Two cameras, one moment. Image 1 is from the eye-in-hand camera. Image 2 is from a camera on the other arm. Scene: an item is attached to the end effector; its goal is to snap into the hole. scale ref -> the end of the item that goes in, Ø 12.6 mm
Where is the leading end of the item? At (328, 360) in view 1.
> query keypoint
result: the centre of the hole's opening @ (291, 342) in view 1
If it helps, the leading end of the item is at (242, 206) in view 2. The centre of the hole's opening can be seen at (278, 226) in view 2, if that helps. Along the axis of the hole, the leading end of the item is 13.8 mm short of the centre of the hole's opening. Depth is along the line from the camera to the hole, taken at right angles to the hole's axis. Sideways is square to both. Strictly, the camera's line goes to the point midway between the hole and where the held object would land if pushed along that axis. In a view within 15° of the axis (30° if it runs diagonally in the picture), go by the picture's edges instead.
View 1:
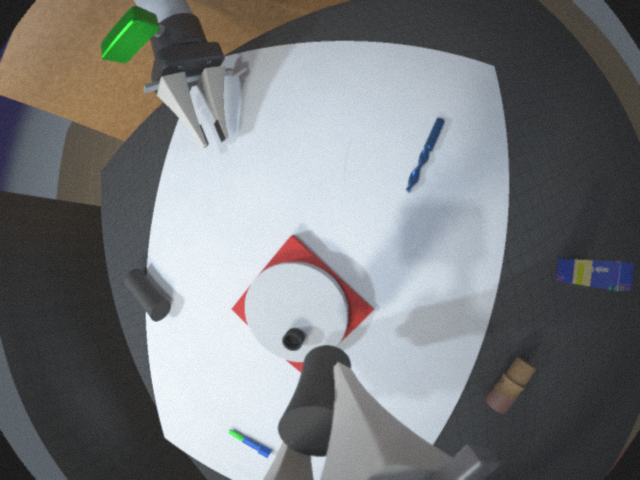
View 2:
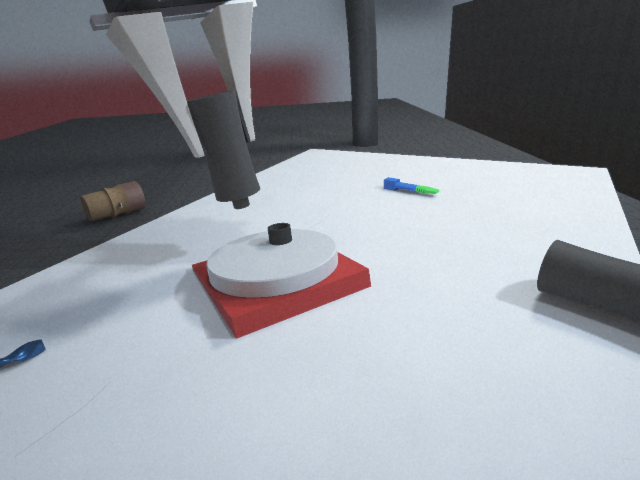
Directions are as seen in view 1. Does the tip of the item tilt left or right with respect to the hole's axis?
Left
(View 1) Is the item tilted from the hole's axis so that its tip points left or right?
Left
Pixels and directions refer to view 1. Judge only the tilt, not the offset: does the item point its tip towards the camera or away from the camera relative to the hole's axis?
Away
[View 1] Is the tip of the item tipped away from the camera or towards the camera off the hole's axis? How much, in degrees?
Away, 6°
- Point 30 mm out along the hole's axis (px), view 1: (280, 360)
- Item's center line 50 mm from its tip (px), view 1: (322, 397)
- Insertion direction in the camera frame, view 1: [0.16, -0.02, 0.99]
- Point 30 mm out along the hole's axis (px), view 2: (273, 186)
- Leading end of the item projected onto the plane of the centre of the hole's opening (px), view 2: (244, 223)
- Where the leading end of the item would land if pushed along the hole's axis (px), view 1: (330, 351)
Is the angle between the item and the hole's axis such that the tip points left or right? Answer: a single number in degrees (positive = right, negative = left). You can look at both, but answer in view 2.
6
